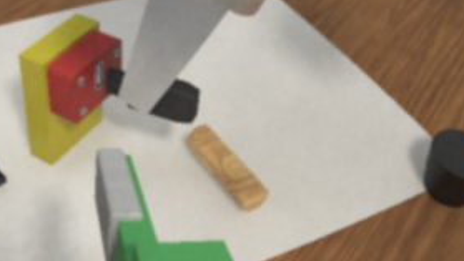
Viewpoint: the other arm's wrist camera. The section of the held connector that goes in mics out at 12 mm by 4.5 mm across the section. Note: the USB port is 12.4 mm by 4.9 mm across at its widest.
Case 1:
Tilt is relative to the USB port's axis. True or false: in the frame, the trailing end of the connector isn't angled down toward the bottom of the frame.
True

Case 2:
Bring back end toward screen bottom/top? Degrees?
Toward screen bottom, 5.7°

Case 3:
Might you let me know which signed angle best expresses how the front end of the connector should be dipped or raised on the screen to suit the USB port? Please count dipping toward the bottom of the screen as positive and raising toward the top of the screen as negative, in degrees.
-5.7°

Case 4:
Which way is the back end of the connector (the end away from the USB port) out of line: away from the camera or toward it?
Away from the camera

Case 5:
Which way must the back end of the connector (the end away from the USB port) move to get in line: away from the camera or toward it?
Toward it
